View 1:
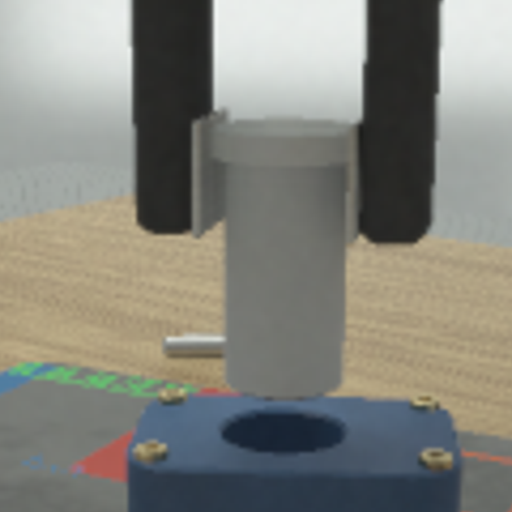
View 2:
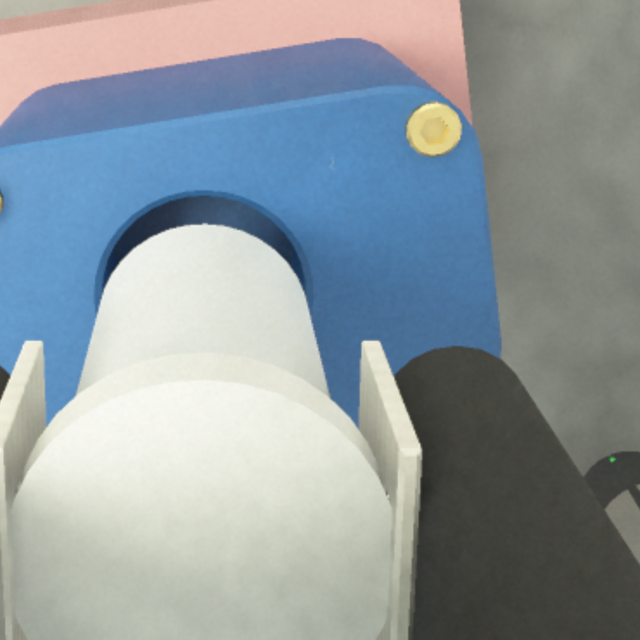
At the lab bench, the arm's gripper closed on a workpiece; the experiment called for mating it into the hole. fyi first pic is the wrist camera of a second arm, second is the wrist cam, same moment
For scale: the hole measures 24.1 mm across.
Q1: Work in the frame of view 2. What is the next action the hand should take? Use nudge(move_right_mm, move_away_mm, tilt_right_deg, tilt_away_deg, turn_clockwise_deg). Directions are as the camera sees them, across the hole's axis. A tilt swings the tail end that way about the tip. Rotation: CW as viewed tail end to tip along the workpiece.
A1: nudge(0.0, 0.2, 0, 0, 0)
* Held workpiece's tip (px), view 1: [284, 383]
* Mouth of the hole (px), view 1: [283, 429]
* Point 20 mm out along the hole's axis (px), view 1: [284, 332]
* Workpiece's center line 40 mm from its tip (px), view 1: [286, 178]
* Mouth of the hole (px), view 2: [203, 296]
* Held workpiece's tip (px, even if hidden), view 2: [203, 323]
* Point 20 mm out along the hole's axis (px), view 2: [203, 360]
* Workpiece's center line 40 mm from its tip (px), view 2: [202, 499]
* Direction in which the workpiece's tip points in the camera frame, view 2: [0.00, -0.26, 0.97]
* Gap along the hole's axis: 0.95 cm
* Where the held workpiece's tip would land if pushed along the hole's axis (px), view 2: [203, 295]
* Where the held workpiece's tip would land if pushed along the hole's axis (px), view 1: [283, 429]
